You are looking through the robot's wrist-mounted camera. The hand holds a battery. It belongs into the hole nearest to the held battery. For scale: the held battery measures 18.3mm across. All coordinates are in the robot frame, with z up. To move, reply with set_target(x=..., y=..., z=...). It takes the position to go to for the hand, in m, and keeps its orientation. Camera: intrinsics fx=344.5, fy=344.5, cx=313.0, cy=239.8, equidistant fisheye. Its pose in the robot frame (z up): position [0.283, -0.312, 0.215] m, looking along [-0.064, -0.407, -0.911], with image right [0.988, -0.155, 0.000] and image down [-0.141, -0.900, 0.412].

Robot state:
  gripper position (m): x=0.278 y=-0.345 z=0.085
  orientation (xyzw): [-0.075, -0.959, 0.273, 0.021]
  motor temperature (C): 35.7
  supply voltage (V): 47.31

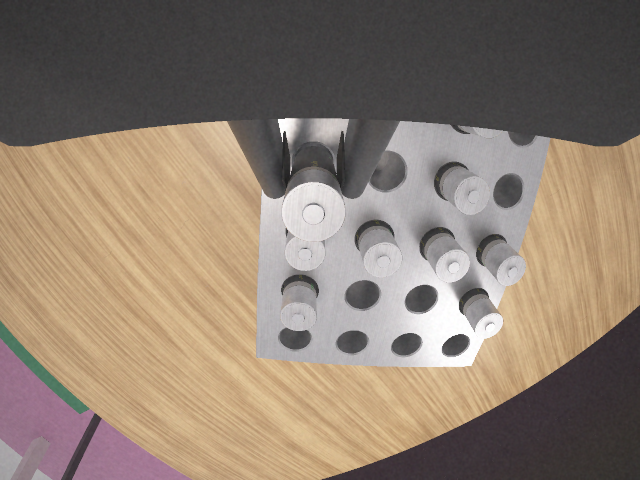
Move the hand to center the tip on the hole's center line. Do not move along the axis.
set_target(x=0.278, y=-0.345, z=0.085)
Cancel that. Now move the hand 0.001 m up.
set_target(x=0.278, y=-0.345, z=0.086)
